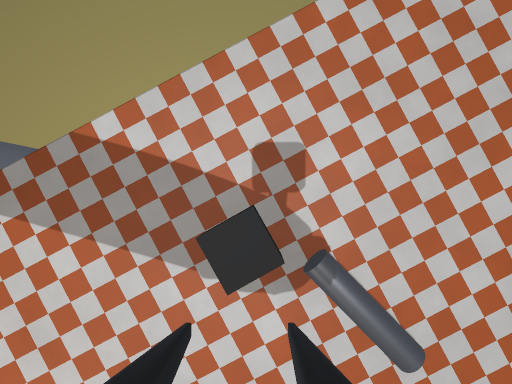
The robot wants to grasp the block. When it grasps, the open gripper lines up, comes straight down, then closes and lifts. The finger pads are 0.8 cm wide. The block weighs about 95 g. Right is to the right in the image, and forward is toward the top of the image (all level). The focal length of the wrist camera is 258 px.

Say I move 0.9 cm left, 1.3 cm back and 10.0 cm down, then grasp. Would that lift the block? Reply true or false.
false

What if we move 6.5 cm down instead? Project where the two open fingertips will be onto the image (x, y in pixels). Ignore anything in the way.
(214, 283) and (278, 283)

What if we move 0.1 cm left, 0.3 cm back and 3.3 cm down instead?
(204, 306) and (280, 306)

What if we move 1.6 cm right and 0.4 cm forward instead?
(223, 321) and (320, 321)
